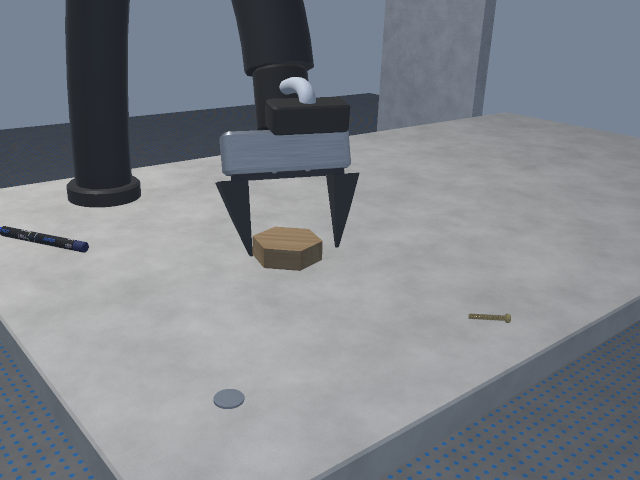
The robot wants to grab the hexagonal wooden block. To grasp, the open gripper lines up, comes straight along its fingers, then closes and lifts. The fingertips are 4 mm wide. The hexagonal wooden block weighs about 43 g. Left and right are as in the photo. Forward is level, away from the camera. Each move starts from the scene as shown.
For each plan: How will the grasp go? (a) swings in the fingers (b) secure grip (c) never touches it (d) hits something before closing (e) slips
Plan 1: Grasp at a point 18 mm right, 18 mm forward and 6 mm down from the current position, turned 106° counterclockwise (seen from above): d
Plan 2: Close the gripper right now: b
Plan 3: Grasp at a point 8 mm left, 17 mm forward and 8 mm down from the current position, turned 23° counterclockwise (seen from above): b
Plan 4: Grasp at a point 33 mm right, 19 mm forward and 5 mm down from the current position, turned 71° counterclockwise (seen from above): e
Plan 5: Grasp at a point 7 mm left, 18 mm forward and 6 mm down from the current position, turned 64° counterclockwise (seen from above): b
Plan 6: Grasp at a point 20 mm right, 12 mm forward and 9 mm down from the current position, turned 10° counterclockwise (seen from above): d
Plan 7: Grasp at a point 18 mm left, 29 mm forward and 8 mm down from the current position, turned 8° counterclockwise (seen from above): b
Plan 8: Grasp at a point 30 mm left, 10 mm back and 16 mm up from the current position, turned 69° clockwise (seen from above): c
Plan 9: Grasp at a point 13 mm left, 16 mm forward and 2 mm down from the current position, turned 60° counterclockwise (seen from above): b
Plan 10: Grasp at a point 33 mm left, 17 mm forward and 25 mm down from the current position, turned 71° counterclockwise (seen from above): d
